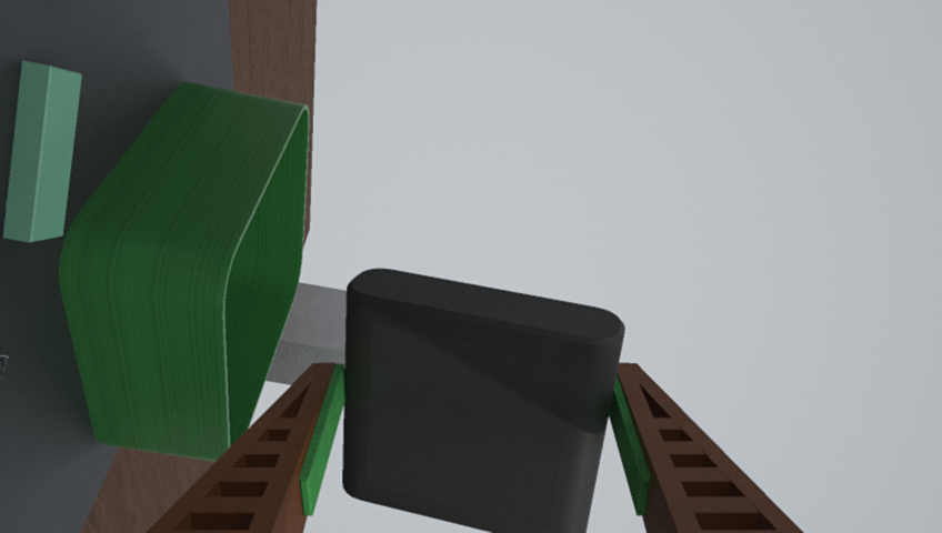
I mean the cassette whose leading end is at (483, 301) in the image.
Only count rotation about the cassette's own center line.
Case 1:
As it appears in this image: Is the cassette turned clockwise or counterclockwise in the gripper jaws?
Clockwise
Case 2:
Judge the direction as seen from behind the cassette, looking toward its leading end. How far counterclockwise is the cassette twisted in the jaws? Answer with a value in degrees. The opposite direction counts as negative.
14
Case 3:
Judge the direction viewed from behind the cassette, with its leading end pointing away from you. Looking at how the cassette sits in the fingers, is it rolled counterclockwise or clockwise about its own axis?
Counterclockwise
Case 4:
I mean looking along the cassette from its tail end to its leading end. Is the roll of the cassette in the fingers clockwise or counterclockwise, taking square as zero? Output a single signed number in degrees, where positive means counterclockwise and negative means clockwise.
14
